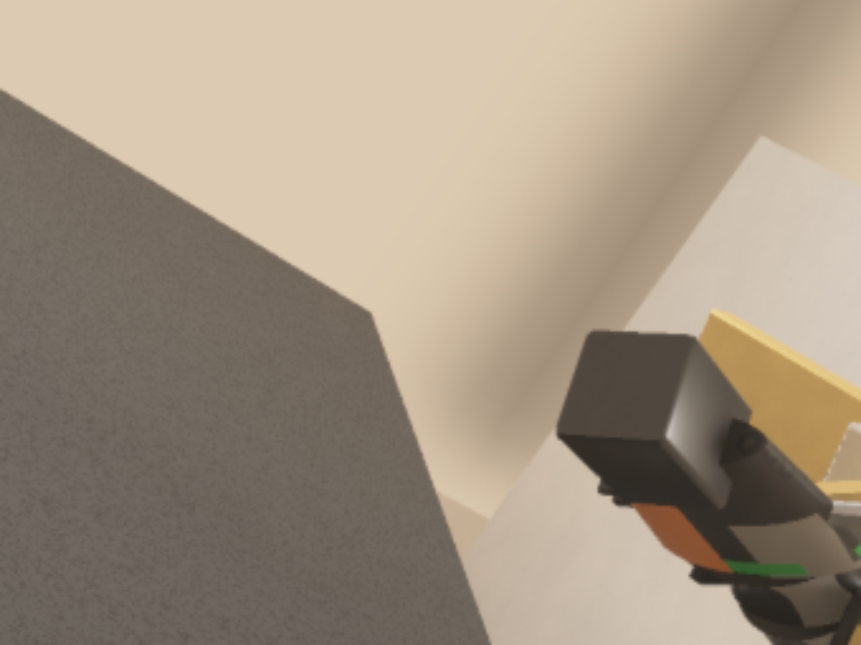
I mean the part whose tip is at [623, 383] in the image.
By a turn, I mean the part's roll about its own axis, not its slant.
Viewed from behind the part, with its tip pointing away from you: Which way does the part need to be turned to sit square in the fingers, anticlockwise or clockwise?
Anticlockwise
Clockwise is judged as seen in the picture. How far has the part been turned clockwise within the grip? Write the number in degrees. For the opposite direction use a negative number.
-25
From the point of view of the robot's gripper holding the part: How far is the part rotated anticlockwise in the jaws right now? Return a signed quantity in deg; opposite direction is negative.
-25
